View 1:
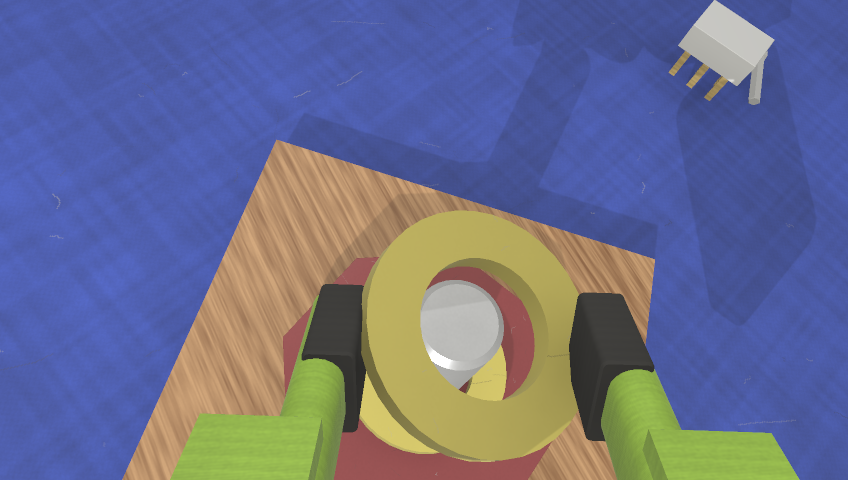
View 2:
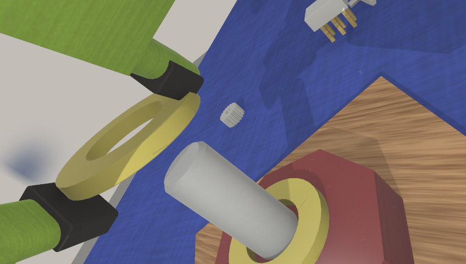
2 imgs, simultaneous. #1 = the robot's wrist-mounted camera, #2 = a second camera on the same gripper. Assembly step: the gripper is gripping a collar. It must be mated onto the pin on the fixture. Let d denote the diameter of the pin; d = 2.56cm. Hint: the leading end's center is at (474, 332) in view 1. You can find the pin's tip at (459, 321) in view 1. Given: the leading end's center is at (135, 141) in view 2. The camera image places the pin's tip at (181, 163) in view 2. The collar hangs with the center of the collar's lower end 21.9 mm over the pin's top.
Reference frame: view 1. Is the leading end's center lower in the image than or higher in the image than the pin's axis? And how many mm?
lower, 9.2 mm

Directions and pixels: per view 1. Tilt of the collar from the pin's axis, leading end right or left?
left

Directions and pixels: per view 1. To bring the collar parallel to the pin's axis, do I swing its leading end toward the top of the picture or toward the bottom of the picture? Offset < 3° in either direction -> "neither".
neither
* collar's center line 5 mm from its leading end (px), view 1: (484, 327)
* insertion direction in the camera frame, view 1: [-0.15, 0.41, 0.90]
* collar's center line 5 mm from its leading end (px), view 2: (126, 131)
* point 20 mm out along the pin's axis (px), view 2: (141, 134)
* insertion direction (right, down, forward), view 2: [0.71, 0.60, 0.37]
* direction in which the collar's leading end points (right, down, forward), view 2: [0.52, 0.76, 0.39]
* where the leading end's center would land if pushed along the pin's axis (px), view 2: (181, 174)
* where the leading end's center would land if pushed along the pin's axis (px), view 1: (455, 355)
